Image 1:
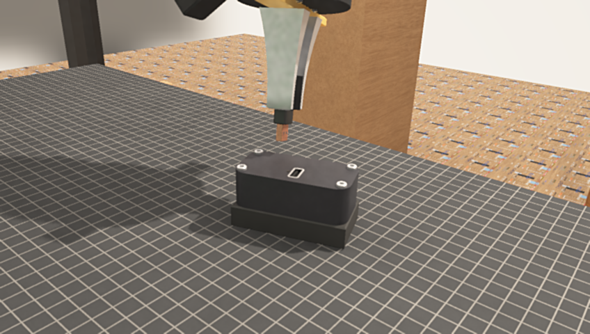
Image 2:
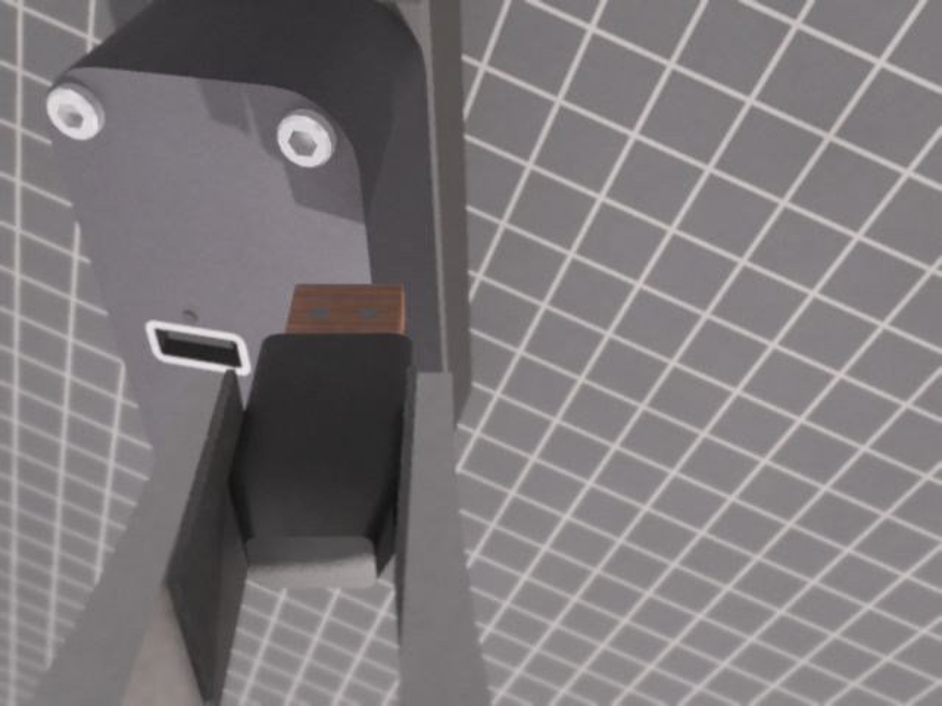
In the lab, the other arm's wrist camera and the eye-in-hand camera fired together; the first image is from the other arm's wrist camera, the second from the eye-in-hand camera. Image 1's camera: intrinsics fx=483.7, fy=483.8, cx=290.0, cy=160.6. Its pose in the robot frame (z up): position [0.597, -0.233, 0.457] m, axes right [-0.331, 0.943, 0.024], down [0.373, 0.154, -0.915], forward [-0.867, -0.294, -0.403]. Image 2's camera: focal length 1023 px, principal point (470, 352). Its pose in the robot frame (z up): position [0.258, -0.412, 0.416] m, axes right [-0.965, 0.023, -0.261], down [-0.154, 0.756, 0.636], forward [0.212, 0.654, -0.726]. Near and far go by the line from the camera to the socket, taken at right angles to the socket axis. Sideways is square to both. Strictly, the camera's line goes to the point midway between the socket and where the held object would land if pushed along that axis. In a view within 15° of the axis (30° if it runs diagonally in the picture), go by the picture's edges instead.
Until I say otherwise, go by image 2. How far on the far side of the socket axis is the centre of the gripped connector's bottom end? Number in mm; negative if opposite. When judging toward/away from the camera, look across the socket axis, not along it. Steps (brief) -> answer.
Image 2: tip at (350, 298), socket at (198, 348)
Image 1: tip at (281, 140), socket at (296, 172)
Let g be the gap along the axis, d the offset away from image 2's camera, and s the offset to the right in image 2
s ≈ 12.2 mm
In image 2 it looks -13.9 mm out along the axis: 0.77 g + 0.64 d - 0.03 s = -13.9
In image 1 it looks 22.5 mm out along the axis: 0.91 g - 0.33 d + 0.27 s = 22.5
Solving: g = 9.4 mm, d = -32.4 mm
=> -32.4
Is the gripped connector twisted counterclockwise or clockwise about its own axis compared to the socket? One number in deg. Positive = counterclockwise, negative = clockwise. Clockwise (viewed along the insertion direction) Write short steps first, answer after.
Across its tip, its midline runs from (297, 299) to (404, 298)
Matched to the socket, that would run from (297, 299) to (404, 297)
So it's rolled about 1° clockwise
=> -1
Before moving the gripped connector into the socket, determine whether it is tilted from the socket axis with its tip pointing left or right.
Left
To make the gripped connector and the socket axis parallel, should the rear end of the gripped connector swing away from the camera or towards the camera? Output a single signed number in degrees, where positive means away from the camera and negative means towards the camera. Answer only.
10
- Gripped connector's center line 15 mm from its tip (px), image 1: (283, 119)
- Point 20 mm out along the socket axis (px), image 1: (297, 144)
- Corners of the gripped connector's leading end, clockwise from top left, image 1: (275, 140), (281, 139), (287, 140), (281, 141)
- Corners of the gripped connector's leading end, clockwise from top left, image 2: (294, 282), (403, 282), (405, 314), (299, 315)
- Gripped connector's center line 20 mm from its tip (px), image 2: (332, 420)
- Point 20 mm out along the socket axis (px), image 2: (124, 450)
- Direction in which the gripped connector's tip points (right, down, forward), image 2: [-0.01, -0.63, 0.78]
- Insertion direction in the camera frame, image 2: [0.26, -0.64, 0.73]
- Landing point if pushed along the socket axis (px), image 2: (377, 251)
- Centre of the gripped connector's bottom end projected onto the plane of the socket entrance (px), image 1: (281, 152)
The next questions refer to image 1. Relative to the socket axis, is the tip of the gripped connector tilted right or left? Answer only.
Left
